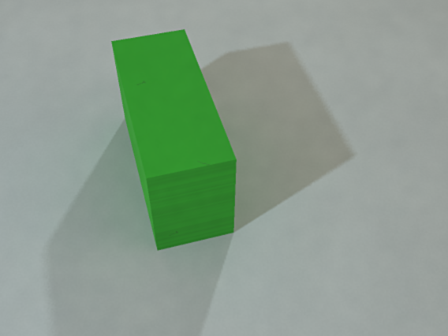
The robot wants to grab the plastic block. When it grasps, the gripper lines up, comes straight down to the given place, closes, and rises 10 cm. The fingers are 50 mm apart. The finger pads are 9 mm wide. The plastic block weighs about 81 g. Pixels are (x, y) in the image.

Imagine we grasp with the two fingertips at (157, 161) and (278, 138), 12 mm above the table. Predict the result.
A finger hits the plastic block on the way in.
